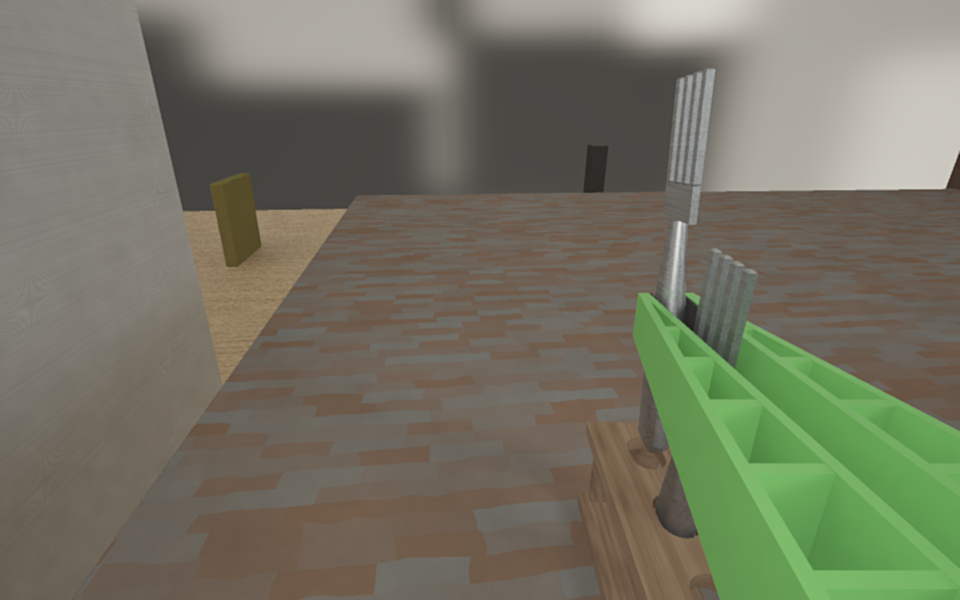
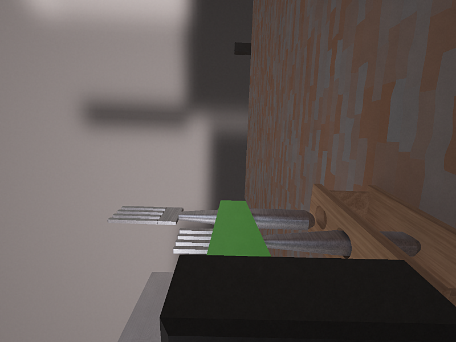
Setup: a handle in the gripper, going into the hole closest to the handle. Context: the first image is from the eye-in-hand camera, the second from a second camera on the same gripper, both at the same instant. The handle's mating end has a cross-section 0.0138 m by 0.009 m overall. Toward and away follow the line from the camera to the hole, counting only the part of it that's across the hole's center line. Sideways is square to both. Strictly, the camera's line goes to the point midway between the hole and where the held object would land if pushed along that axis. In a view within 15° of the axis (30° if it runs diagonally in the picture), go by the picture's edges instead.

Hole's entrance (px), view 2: [320, 217]
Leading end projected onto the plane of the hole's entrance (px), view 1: [650, 461]
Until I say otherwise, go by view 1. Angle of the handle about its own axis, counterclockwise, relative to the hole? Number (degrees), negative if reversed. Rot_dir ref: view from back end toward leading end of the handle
-0.1
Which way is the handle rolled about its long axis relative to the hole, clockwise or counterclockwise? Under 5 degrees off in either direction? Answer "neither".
neither
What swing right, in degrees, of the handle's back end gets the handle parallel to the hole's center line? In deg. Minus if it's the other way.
3.2
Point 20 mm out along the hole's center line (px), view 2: [286, 216]
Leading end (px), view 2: [312, 219]
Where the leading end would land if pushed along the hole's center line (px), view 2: [323, 220]
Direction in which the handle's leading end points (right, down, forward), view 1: [0.02, 0.95, 0.30]
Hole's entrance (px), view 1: [645, 452]
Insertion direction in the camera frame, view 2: [1.00, 0.03, 0.04]
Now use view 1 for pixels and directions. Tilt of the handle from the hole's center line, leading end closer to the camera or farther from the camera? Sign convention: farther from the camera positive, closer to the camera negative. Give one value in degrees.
-3.3
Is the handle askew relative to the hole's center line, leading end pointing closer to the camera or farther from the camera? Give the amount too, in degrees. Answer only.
Closer, 3.3 degrees
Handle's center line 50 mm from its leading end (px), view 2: [223, 217]
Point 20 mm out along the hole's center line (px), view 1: [654, 404]
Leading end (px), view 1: [653, 446]
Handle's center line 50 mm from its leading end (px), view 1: [669, 304]
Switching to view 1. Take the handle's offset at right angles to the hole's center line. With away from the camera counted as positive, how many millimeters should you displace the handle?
3.7 mm
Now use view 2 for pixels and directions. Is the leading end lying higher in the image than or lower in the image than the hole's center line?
Lower
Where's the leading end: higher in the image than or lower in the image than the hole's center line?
Lower
